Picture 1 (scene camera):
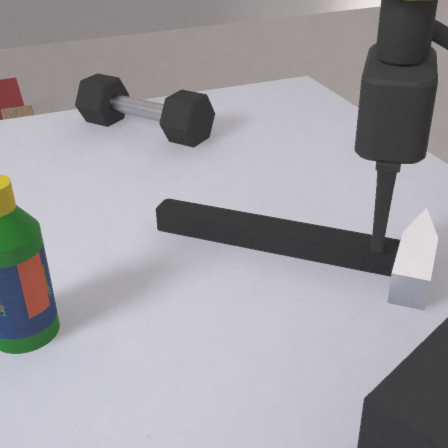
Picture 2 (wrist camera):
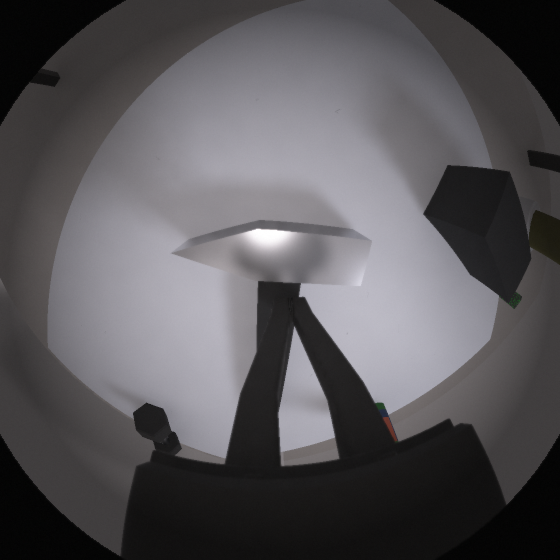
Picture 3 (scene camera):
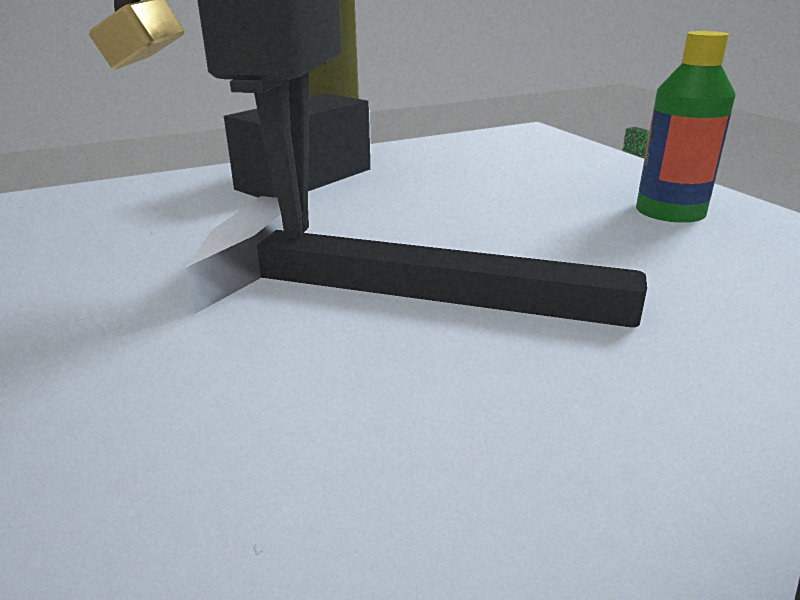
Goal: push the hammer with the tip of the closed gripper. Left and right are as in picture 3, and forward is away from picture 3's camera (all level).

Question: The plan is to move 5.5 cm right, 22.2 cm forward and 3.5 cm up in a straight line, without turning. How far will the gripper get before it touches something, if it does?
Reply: All the way
